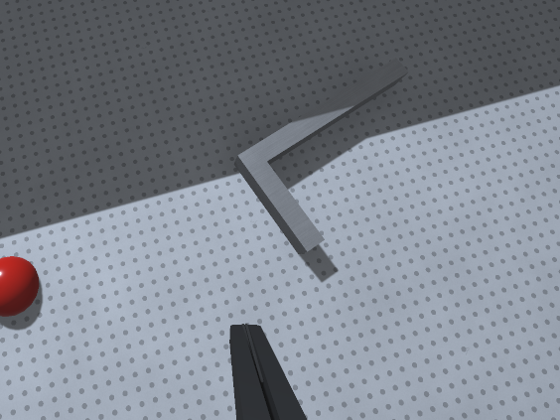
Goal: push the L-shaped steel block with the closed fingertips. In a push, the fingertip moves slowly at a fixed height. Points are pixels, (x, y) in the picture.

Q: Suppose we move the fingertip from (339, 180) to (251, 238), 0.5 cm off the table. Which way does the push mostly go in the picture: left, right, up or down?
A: left

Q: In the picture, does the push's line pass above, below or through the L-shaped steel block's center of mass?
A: Below it

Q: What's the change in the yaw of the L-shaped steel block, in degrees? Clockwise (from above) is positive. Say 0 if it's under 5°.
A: 21
